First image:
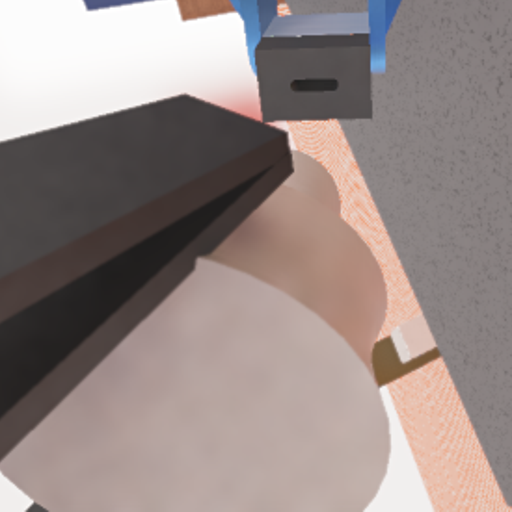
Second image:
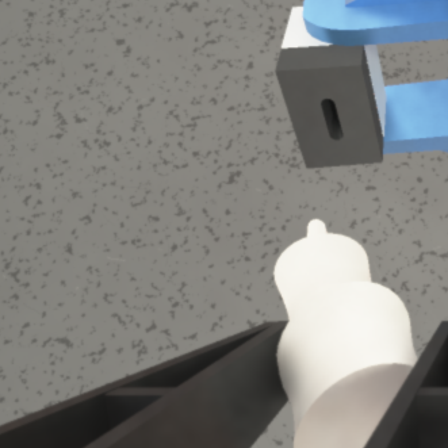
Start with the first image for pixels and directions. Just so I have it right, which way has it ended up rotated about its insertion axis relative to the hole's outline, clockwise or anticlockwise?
Clockwise

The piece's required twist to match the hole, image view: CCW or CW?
CCW

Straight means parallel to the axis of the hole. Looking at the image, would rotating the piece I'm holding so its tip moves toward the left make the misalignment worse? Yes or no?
No

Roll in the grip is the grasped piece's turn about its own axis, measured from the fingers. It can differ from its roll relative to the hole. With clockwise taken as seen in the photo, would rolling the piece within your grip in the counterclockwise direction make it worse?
No

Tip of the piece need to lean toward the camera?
Yes
